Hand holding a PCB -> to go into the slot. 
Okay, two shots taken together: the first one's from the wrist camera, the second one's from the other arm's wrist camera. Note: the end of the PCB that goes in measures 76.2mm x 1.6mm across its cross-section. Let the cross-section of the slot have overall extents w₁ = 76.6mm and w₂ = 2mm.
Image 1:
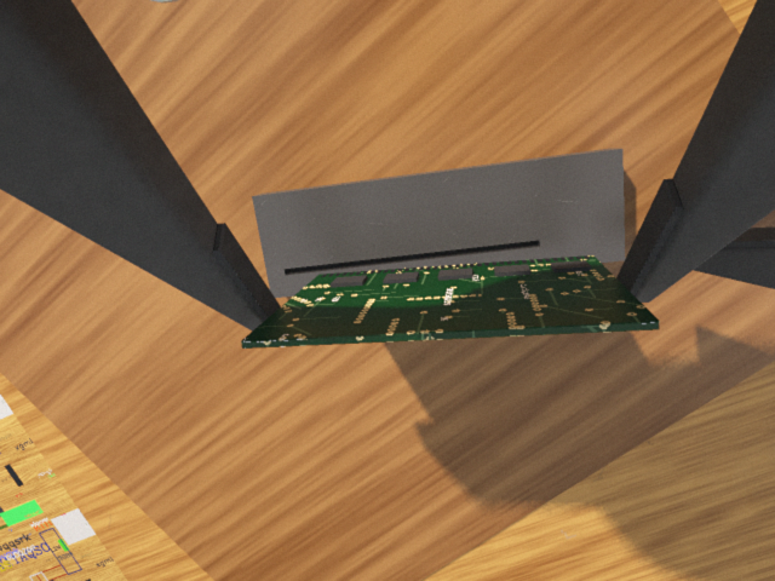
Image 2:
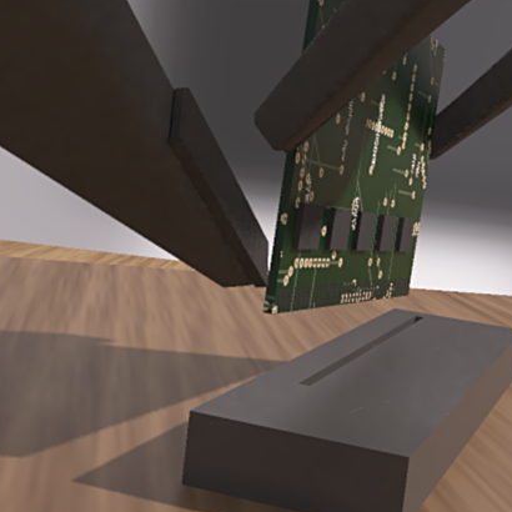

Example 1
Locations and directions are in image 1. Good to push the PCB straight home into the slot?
No. Tilt the PCB's back end 5° to the right, pivoting on its leading end. Shift the PCB 11.9 mm to the left and 0.5 mm toward the top of the picture. Then guide it straight in.
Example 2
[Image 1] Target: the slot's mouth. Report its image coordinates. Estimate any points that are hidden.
(409, 258)
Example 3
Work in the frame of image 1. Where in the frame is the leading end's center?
(450, 267)
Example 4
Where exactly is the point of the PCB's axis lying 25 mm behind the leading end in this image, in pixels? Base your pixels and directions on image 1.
(445, 291)
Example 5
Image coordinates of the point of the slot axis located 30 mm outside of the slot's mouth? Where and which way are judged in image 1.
(404, 283)
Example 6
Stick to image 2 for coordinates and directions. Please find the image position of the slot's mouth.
(372, 344)
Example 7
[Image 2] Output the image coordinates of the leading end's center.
(350, 302)
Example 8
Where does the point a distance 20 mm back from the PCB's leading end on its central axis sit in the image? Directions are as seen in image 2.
(366, 195)
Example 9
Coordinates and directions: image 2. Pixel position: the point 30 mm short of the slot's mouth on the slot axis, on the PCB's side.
(391, 193)
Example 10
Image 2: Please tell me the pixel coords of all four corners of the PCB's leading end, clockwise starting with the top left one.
(266, 312), (399, 294), (406, 295), (276, 314)
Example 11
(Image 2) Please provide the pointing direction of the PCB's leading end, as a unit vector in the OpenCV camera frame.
[-0.15, 0.99, 0.00]
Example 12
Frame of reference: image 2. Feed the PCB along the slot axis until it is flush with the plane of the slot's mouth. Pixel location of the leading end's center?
(344, 352)
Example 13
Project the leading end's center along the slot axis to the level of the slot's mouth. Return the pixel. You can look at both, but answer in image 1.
(449, 260)
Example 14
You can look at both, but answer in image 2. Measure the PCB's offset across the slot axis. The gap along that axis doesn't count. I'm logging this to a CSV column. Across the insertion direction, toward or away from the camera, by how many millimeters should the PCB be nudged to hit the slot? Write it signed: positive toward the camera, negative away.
-10.7
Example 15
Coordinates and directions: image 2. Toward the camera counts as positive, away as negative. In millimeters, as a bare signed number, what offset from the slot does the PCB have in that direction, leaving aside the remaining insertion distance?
10.7
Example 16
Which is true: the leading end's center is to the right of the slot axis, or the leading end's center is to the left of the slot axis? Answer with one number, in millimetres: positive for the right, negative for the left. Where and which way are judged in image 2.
-5.3
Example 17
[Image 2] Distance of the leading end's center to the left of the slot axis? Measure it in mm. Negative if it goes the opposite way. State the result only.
5.3
